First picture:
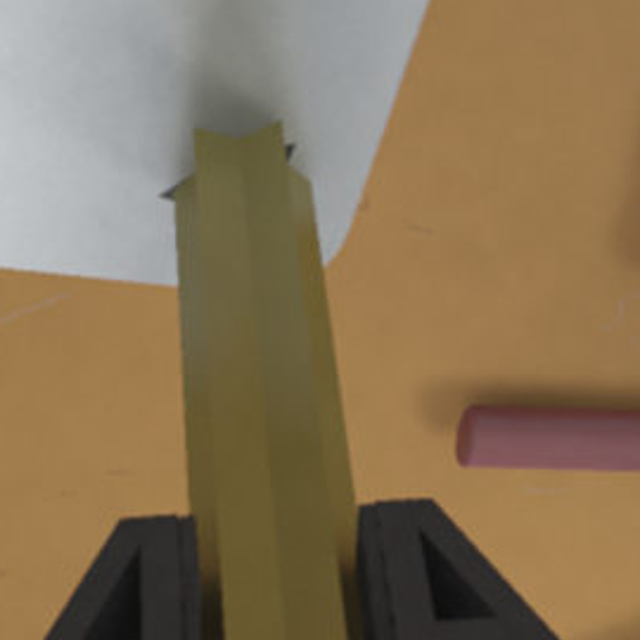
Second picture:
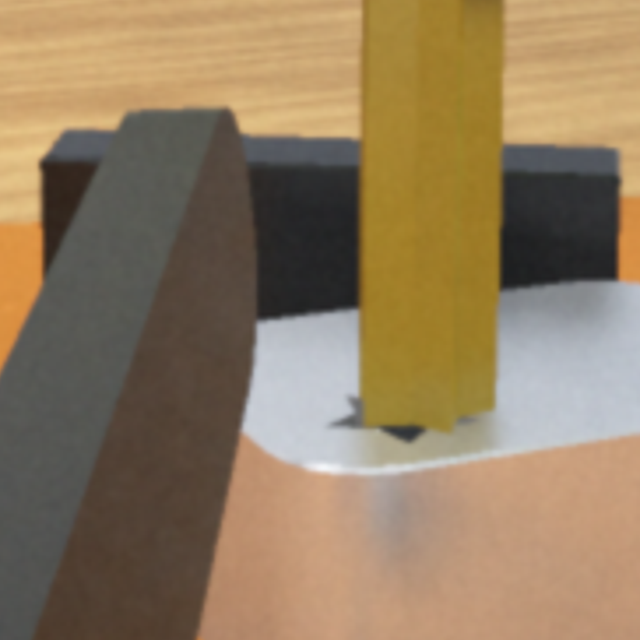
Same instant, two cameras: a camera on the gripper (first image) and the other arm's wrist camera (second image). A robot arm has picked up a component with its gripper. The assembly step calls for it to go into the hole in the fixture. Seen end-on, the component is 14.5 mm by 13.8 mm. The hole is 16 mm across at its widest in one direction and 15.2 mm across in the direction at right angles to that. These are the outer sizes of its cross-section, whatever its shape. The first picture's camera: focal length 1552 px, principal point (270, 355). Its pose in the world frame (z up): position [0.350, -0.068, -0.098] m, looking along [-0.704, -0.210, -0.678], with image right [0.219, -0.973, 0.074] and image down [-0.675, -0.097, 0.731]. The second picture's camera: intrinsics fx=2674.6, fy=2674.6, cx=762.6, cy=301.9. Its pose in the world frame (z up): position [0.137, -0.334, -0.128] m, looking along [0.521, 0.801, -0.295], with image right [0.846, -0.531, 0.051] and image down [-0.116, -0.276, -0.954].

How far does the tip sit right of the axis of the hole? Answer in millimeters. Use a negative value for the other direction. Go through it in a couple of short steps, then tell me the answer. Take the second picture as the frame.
Tip at (422, 410), hole at (399, 415)
Gap along the axis ≈ 0.1 mm
Pushed straight in, it lands at (422, 412)
Its miss has a component of 22.1 px right
Scale that way ≈ 9.8 px/mm
Offset = 22.1 / 9.8 = 2.3 mm
So: +2.3

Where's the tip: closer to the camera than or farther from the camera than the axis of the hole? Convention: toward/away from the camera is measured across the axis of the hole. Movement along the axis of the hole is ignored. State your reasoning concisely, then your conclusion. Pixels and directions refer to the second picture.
The second picture: tip at (422, 410), hole at (399, 415)
The first picture: tip at (240, 169), hole at (235, 187)
Let g be the gap along the axis, d the offset away from the second picture's camera, and s the offset to the right in the second picture
s ≈ 2.3 mm
In the second picture it looks 0.5 mm out along the axis: 0.94 g + 0.34 d = 0.5
In the first picture it looks 0.7 mm across the axis (right is positive): -0.76 d + 0.65 s = 0.7
Solving: g = 0.2 mm, d = 1.0 mm
So: Farther

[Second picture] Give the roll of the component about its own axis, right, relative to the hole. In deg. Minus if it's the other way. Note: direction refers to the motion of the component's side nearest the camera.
+15

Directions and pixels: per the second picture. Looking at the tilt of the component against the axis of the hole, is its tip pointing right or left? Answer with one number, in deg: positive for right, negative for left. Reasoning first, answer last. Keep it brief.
Tip at (422, 410)
30 mm back along its center line: (426, 127)
If it were straight, that would be at (426, 127)
The difference has a component of 0.0 px right
At about 10.1 px/mm, that's 0.0 / 10.1 = 0.0 mm
Its back end leans asin(0.0 / 30) = 0° that way
So: 0

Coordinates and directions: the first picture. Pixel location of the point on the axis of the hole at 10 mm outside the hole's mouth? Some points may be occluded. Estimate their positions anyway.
(241, 252)

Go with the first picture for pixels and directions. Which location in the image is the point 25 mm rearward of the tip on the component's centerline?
(257, 344)

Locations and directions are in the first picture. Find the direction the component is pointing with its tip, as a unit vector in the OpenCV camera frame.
[-0.07, -0.73, 0.68]

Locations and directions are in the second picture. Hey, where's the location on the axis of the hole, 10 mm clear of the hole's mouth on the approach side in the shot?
(400, 322)

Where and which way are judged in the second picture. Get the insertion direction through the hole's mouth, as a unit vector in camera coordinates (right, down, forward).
[-0.05, 0.95, 0.29]

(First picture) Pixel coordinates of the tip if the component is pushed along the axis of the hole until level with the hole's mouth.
(240, 168)

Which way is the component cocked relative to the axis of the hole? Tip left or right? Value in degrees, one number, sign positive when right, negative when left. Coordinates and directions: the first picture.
0

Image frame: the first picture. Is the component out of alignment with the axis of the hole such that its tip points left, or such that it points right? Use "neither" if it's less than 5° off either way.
neither
